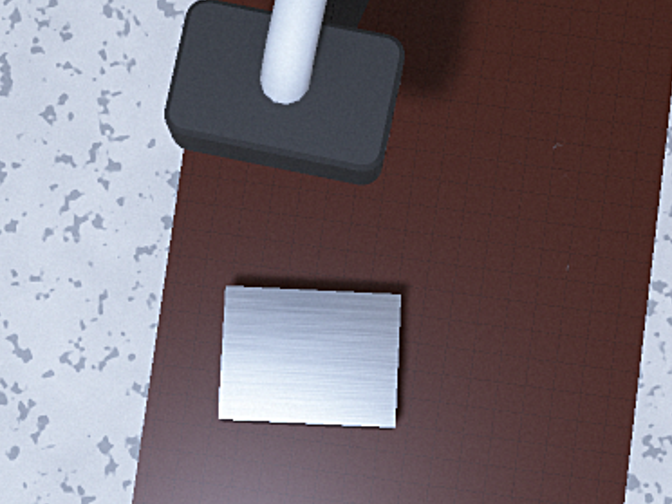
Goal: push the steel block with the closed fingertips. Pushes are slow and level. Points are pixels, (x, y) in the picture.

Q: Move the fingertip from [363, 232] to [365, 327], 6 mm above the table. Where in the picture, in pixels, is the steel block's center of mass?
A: [310, 359]

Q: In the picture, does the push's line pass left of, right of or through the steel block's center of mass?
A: Right of it

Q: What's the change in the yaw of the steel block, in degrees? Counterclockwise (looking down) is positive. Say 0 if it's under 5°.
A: -13
